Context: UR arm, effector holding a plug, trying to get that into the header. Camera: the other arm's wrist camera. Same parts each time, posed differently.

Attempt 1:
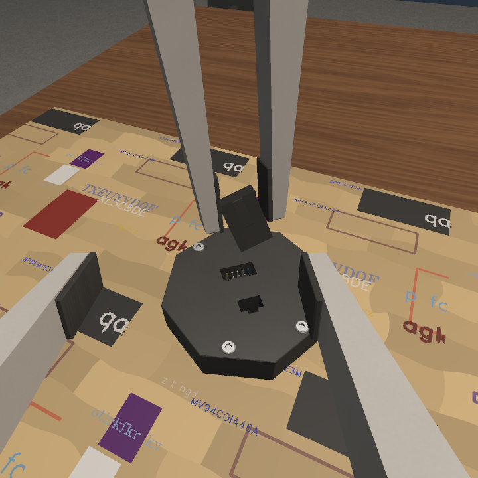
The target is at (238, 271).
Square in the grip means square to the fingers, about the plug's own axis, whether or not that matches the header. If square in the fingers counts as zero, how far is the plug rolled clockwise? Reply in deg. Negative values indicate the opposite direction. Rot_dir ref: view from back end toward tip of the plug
3
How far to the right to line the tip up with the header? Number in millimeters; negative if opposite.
-8
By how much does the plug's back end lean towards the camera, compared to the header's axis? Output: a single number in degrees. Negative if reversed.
-14

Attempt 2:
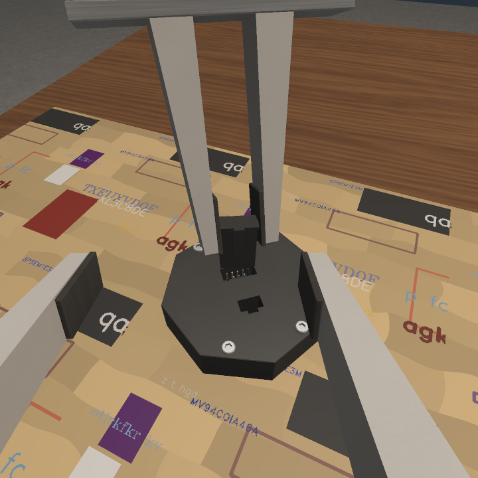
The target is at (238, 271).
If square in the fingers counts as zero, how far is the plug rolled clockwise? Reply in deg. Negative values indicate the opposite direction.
11
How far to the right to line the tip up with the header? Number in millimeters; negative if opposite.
1
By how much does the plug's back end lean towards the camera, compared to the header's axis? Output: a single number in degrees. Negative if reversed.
-3

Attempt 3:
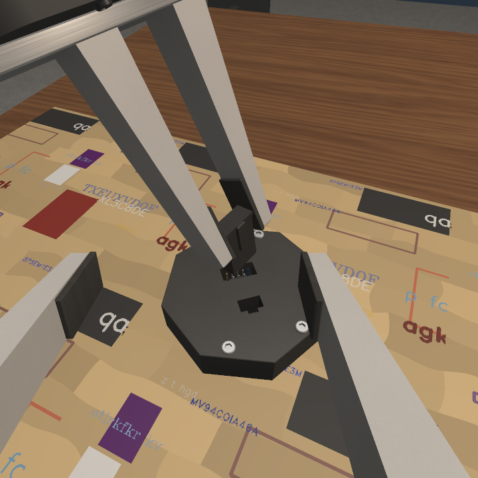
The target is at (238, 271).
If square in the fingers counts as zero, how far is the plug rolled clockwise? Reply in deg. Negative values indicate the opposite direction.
0
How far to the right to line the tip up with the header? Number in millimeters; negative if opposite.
-1
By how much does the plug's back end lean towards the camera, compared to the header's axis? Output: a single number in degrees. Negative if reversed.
-1

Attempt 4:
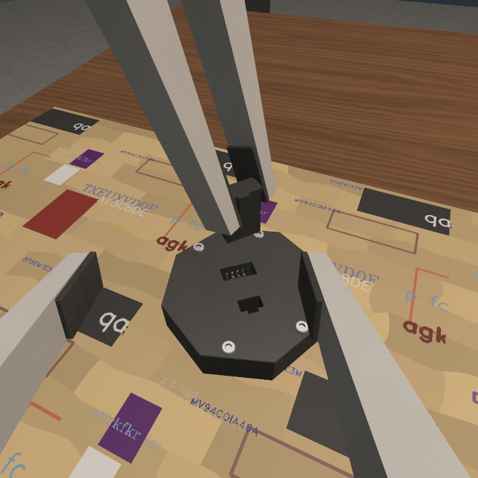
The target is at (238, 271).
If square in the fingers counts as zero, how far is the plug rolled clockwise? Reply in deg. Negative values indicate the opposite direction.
28
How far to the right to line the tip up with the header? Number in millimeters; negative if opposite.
-1
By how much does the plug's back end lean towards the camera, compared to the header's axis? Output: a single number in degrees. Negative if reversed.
0

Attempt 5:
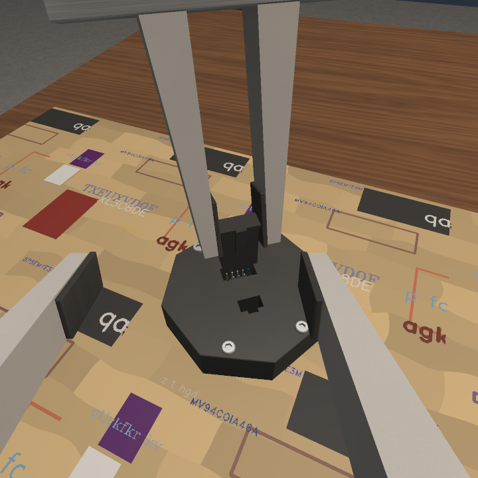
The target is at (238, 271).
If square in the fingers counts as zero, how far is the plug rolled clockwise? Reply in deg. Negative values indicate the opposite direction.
0
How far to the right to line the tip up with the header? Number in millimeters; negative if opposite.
0
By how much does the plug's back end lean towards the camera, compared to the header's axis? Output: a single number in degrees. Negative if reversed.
0

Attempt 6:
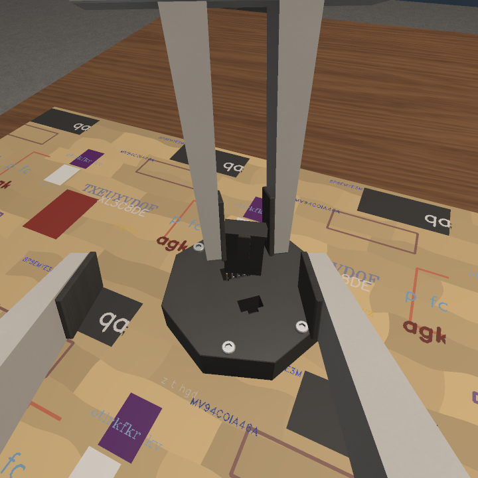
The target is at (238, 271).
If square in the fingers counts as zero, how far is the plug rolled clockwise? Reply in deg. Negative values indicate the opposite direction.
16
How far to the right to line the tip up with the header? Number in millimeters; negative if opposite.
-3
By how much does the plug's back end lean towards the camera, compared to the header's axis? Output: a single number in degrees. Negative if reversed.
0

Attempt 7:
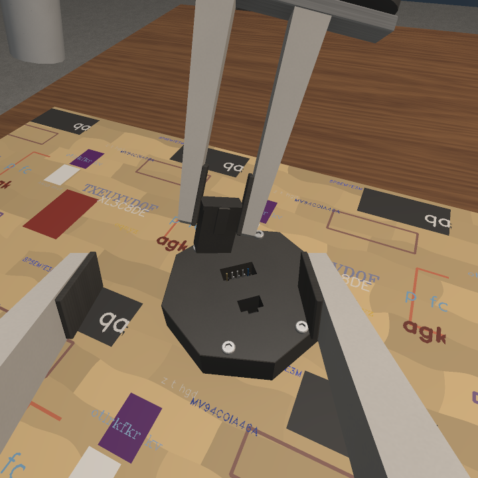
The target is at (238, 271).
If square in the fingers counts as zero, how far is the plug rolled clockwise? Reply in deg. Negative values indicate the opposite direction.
-19
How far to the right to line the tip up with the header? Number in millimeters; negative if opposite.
13
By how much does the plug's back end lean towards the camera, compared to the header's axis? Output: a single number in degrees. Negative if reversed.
-11

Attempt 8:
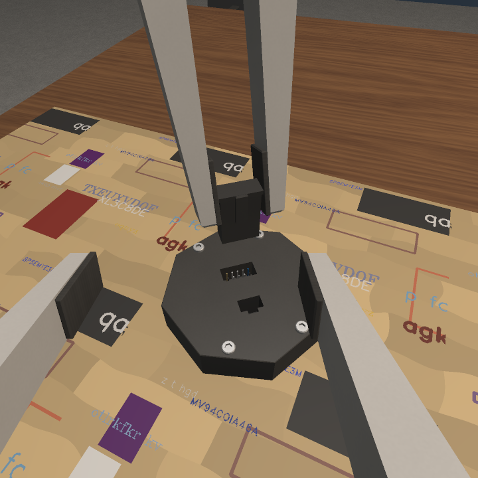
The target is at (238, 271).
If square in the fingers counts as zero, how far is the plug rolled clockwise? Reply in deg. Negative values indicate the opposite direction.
0
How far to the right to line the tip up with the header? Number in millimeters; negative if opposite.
0
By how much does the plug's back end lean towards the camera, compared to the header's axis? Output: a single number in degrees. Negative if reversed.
0
